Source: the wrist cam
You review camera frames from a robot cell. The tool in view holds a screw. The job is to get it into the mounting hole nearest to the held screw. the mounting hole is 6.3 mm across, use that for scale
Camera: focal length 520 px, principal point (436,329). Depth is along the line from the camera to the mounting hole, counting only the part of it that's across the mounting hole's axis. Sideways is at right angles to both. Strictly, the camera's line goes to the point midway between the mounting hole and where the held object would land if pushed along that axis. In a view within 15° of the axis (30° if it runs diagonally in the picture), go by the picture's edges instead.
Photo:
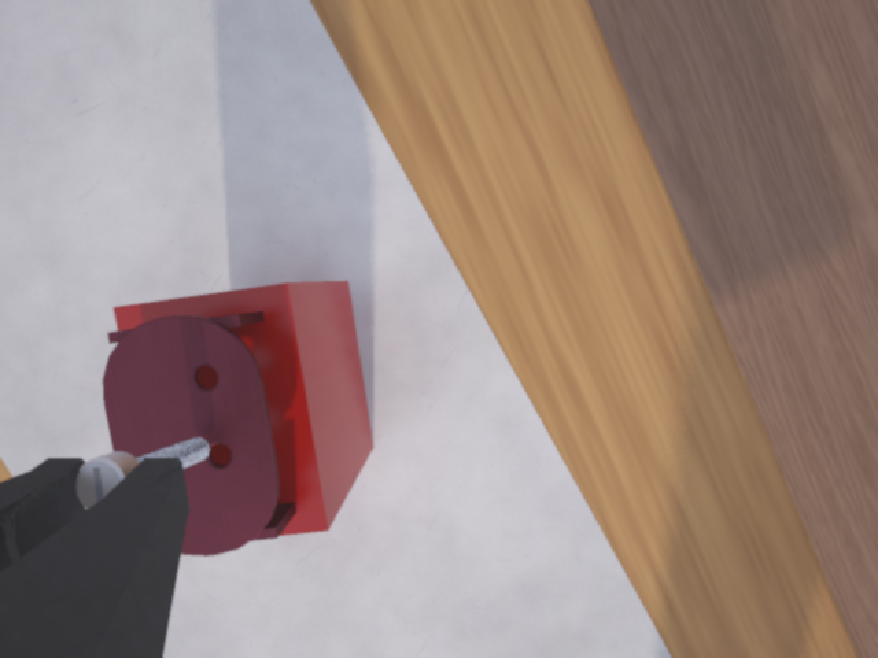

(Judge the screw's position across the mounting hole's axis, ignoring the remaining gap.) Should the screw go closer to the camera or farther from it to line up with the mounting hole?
Closer
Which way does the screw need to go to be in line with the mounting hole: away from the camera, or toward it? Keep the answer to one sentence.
It needs to go toward the camera.
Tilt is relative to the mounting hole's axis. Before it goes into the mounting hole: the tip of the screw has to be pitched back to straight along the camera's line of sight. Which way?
Away from the lens
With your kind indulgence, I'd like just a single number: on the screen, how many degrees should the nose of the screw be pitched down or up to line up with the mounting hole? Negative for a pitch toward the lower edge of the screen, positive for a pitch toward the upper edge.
+8°
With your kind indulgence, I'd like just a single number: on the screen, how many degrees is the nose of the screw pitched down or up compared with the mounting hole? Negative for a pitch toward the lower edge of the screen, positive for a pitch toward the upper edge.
-8°
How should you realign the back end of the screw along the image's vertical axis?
Tilt it down
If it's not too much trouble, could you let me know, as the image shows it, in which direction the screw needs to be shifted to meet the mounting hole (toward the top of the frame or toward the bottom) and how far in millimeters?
Toward the bottom of the frame, 4 mm
